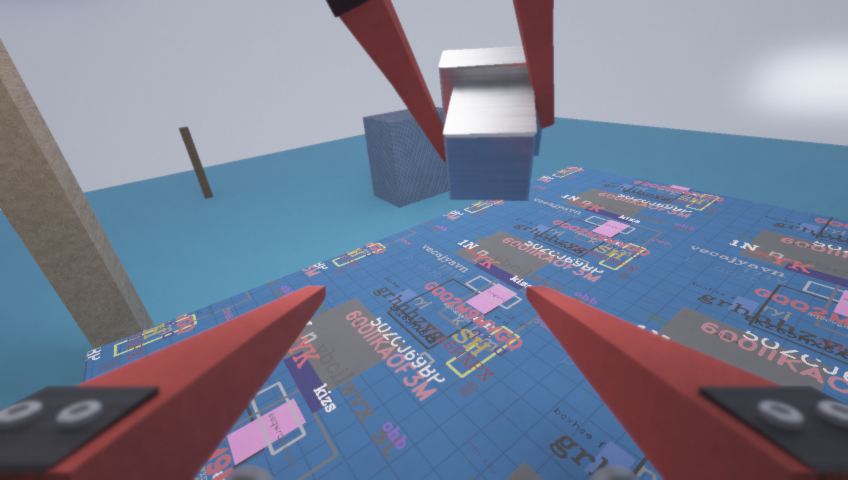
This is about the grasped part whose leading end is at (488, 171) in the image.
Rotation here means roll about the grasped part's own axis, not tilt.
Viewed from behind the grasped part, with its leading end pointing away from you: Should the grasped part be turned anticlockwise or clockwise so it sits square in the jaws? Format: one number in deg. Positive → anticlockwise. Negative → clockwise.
-16
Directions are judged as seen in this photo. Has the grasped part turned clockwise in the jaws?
Yes
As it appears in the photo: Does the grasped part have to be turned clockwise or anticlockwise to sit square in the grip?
Anticlockwise
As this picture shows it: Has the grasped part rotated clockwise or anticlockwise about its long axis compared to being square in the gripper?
Clockwise
